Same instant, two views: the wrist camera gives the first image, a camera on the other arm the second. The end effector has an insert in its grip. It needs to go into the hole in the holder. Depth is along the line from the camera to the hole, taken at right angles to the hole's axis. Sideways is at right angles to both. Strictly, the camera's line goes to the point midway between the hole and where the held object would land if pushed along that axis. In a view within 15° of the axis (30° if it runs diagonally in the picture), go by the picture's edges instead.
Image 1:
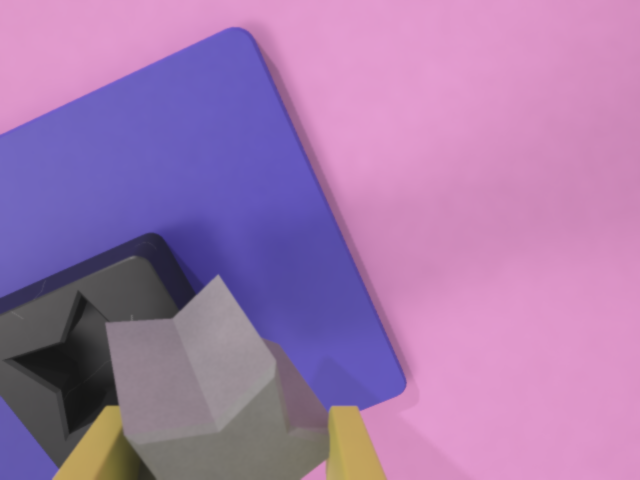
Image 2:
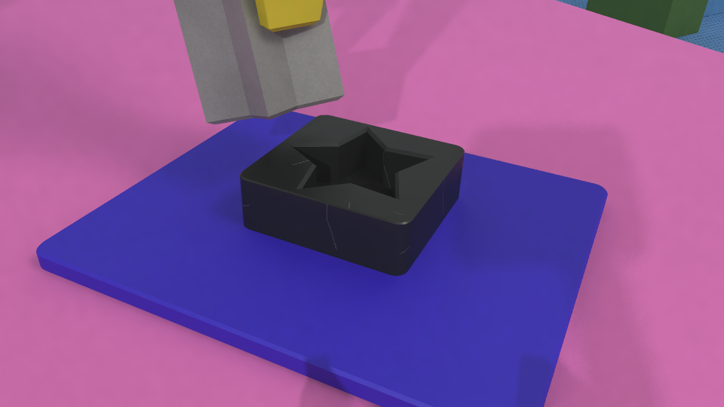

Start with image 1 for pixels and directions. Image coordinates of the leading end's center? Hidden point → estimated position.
[189, 357]

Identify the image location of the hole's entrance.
[101, 374]

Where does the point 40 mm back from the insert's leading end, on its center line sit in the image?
[235, 469]

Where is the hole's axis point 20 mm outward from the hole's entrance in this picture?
[75, 424]

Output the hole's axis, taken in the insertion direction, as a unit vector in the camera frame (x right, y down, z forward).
[-0.07, -0.35, 0.93]

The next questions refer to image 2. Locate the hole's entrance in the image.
[357, 160]

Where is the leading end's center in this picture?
[278, 109]

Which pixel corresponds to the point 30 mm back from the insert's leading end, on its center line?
[255, 11]

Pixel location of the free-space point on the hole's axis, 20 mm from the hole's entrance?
[359, 100]

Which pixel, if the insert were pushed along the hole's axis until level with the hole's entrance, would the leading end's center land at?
[279, 140]

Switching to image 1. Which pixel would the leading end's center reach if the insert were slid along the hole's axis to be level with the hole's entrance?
[196, 334]

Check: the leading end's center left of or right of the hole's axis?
right

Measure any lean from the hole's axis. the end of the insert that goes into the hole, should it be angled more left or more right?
right

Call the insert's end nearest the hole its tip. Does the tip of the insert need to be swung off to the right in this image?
Yes.

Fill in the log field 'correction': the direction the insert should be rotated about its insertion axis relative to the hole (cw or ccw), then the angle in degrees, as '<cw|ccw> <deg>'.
ccw 26

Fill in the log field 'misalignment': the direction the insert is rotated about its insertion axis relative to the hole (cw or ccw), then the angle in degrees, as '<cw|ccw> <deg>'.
cw 26

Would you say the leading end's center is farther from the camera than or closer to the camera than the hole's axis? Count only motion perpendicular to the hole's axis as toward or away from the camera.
closer

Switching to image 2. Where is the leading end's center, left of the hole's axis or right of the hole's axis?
left

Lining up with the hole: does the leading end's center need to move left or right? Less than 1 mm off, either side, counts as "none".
right
